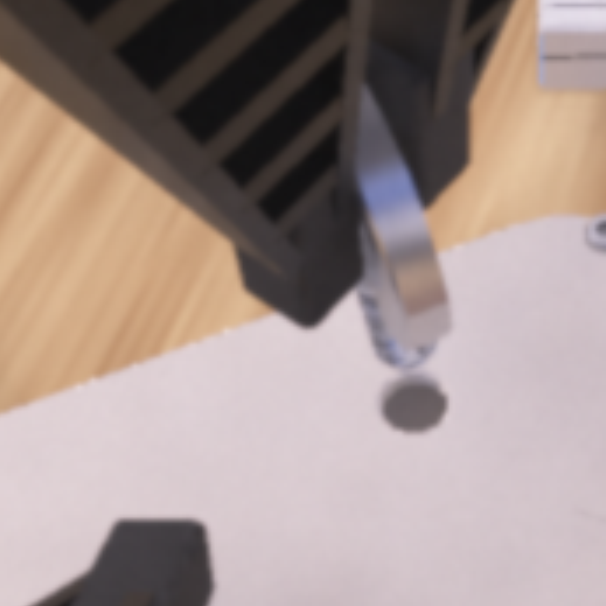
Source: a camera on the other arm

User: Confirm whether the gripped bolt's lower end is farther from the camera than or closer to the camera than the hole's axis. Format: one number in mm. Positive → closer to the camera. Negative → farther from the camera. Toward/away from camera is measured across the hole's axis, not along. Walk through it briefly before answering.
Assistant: Tip at (406, 343), hole at (414, 401)
Gap along the axis ≈ 9.7 mm
Pushed straight in, it lands at (415, 401)
Its miss has a component of 0.6 px closer to the camera
Scale that way ≈ 9.18 px/mm
Offset = 0.6 / 9.18 = 0.1 mm
=> 0.1
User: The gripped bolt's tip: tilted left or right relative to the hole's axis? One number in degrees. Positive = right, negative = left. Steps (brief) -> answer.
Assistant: Tip at (406, 343)
20 mm back along its center line: (365, 185)
If it were straight, that would be at (382, 194)
The difference has a component of 15.7 px left
At about 13.55 px/mm, that's 15.7 / 13.55 = 1.2 mm
Its top leans asin(1.2 / 20) = 3° that way, so its tip points right
=> 3
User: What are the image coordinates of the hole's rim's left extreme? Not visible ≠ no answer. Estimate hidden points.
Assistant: (380, 406)
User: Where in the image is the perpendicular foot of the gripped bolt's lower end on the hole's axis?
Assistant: (405, 343)
